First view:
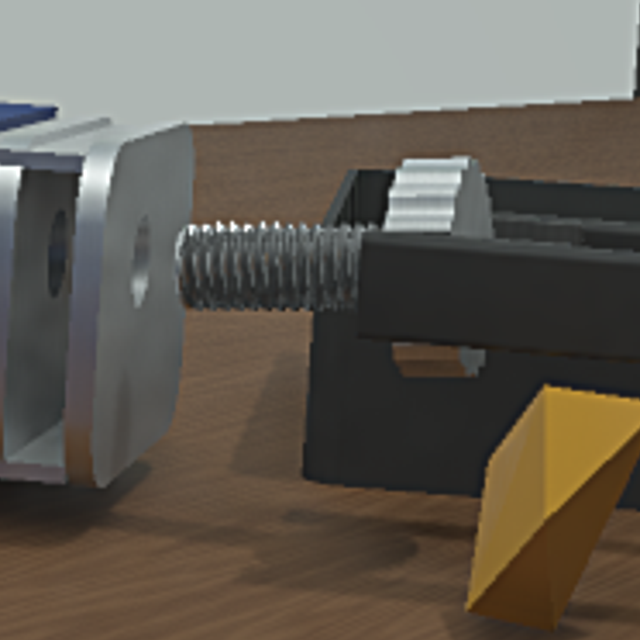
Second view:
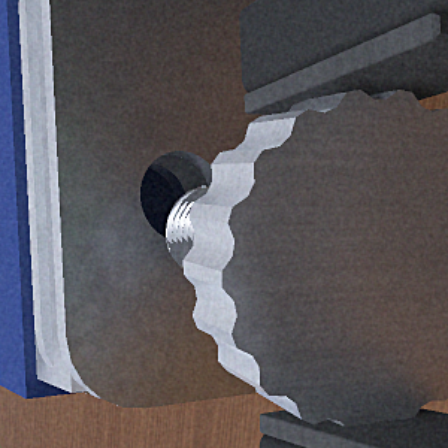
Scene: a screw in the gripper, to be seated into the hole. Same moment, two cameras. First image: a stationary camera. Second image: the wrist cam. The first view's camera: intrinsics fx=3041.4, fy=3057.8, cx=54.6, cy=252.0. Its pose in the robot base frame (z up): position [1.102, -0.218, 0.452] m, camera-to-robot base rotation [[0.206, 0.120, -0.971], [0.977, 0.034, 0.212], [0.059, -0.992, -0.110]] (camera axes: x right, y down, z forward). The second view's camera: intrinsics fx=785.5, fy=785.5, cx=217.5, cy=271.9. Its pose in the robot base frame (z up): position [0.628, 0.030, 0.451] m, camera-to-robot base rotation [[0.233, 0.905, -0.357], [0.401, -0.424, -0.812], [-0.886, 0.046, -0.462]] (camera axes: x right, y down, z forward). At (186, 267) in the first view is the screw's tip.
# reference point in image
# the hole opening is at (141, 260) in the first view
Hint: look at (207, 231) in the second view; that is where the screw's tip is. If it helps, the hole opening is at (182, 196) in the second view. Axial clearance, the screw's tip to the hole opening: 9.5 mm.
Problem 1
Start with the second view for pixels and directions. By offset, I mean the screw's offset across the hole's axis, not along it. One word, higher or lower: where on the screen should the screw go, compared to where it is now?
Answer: higher

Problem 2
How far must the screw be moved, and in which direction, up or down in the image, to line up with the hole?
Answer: 7 mm up

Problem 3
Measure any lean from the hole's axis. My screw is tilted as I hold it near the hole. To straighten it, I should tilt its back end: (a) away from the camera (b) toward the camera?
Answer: a

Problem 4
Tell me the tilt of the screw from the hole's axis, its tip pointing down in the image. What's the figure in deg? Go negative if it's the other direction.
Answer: -6

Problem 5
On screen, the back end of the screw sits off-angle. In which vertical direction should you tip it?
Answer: Up

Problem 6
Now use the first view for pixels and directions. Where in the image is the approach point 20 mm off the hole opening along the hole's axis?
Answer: (249, 269)

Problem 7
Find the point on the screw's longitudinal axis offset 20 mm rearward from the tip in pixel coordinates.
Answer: (292, 267)

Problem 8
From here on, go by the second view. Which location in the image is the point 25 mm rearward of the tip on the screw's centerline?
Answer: (271, 243)

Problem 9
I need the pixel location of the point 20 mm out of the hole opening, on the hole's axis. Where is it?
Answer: (235, 184)

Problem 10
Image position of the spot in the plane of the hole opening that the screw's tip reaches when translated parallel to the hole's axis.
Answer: (183, 234)

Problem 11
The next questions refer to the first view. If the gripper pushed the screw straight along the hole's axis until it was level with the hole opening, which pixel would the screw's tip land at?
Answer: (134, 263)

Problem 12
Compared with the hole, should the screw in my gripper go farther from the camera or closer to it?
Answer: It should go farther from the camera.

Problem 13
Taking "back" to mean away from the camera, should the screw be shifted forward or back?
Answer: back

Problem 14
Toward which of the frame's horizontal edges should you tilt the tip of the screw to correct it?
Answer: Toward the top edge

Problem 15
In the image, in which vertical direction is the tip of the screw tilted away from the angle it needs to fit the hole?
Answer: Down
